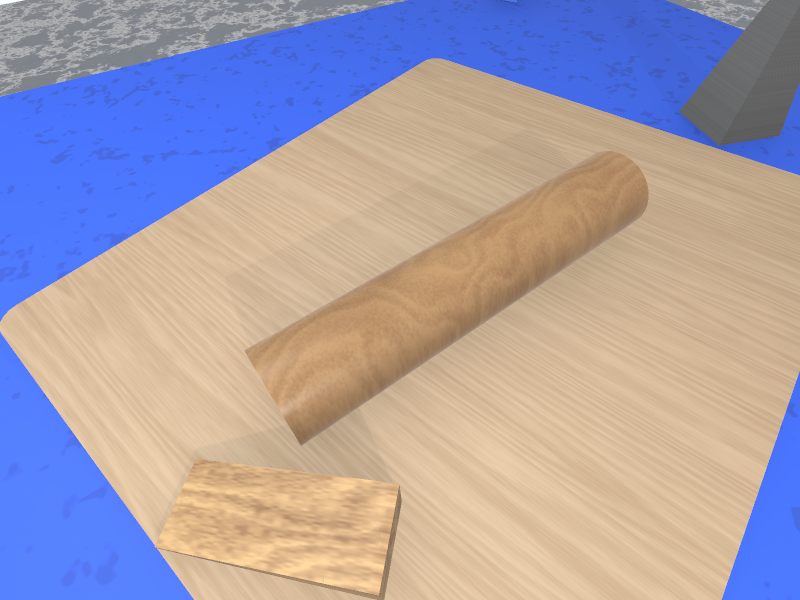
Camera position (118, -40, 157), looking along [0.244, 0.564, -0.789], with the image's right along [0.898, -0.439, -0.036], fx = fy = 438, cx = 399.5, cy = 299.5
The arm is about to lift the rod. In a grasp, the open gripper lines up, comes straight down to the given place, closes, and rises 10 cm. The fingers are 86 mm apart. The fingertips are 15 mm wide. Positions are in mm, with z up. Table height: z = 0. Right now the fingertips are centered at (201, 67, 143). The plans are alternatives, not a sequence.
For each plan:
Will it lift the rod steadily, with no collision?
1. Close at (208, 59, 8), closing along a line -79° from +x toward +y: Yes
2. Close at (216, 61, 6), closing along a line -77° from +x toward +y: Yes
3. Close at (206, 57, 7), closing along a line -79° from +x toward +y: Yes
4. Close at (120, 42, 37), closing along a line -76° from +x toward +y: No
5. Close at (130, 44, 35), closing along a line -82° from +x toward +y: No
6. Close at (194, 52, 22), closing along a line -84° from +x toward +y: Yes
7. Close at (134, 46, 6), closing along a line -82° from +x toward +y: Yes
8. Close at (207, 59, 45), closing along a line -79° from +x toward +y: No
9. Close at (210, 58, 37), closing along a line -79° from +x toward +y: No
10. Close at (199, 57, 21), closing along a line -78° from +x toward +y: Yes
